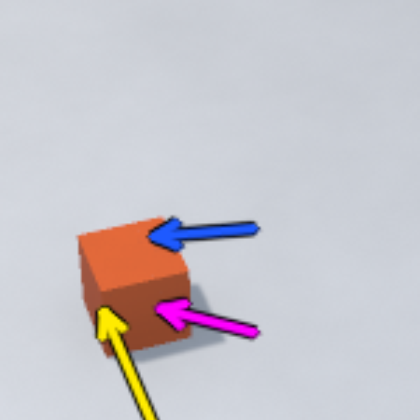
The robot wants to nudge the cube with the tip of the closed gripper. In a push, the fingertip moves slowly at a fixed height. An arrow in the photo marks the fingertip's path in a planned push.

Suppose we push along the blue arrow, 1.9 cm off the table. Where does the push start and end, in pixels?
From (253, 228) to (154, 236)

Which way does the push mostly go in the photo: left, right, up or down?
left

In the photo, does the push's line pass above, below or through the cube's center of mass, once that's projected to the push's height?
Above it

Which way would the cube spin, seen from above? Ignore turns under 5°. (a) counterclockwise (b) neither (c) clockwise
a
